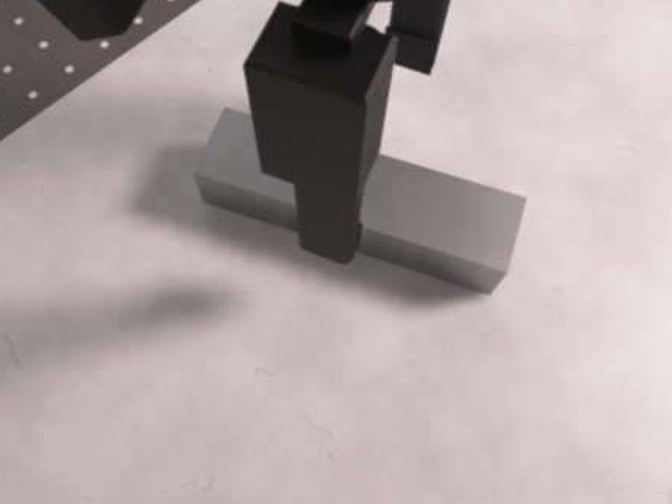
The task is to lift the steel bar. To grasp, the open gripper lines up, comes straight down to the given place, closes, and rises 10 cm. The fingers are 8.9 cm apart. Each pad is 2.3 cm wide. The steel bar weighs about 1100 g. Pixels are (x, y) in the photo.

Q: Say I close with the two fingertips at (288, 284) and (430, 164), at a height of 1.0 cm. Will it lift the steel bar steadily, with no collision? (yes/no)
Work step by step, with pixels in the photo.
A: Way in: clear.
The fingers overlap it by 1.8 cm from their tips.
Width at the pads: 4.9 cm
Once gripped, the pads press on it about 20° from head-on.
Weight: about 1100 g
Center of mass: (356, 200), 1.0 cm horizontally from the middle of where it's gripped
That's more twist than the pads can resist.
Answer: no
